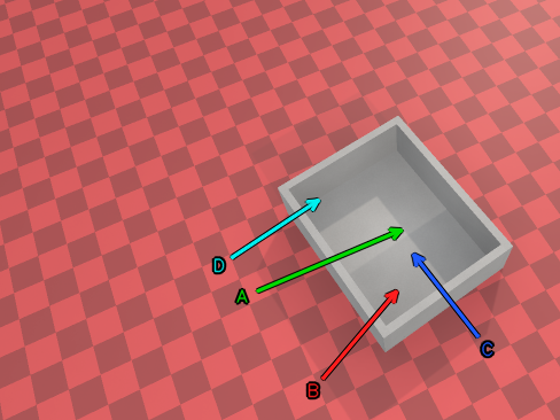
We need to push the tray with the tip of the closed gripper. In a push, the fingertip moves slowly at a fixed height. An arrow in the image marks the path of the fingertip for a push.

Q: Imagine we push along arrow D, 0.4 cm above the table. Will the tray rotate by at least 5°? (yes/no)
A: yes
